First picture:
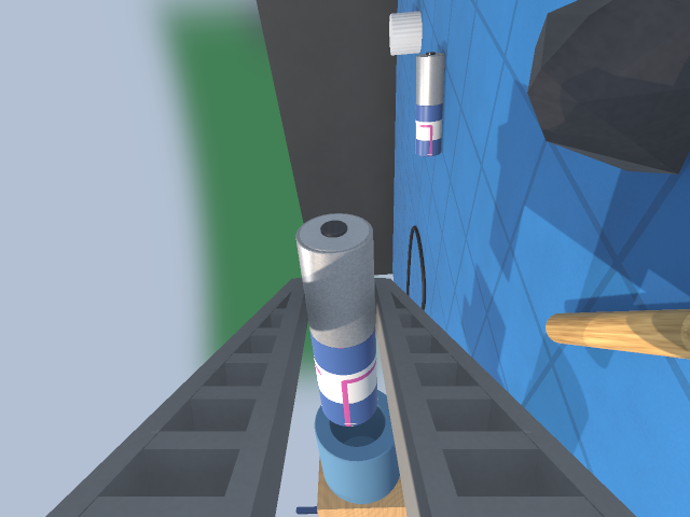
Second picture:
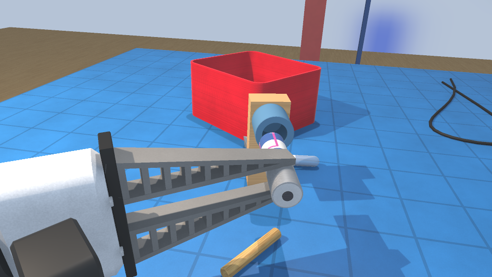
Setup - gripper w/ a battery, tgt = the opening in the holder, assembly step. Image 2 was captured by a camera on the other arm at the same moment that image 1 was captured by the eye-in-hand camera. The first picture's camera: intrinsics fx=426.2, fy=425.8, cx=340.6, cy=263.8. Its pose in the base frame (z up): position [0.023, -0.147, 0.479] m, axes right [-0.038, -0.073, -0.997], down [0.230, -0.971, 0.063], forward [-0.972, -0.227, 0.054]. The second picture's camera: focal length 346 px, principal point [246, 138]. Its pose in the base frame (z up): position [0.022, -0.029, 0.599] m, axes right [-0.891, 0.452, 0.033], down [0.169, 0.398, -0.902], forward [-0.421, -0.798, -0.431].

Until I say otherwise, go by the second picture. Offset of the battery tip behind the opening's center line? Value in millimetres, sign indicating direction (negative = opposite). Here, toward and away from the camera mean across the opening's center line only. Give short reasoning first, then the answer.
The second picture: tip at [271, 143], opening at [274, 134]
The first picture: tip at [349, 401], opening at [357, 420]
Let g be the gap along the axis, d the offset away from the second picture's camera, and s the offset to the right in the second picture
s ≈ -4.6 mm
In the second picture it looks 5.2 mm out along the axis: 0.45 g + 0.89 d + 0.02 s = 5.2
In the first picture it looks -1.9 mm across the axis (right is positive): 0.96 d - 0.29 s = -1.9
Solving: g = 18.4 mm, d = -3.4 mm
Answer: -3.4
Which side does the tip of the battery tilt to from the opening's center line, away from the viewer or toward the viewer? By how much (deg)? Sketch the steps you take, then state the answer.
If it were straight, the battery would be seen about 28° from end-on
It's seen about 29° from end-on
Its back end leans 29 - 28 = 1° away from the viewer, so its tip points toward the viewer
Answer: Toward, 1°
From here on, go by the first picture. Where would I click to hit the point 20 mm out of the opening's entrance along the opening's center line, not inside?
[353, 385]
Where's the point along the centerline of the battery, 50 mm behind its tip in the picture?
[338, 281]
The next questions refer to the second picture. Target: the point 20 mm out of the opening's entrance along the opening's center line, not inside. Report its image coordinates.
[278, 146]
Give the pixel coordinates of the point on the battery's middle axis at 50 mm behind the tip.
[283, 180]
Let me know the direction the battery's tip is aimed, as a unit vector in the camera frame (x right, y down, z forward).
[-0.08, -0.45, 0.89]
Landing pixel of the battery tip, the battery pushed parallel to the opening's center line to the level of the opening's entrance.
[268, 132]
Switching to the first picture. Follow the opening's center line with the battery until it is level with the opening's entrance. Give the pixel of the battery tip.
[353, 434]
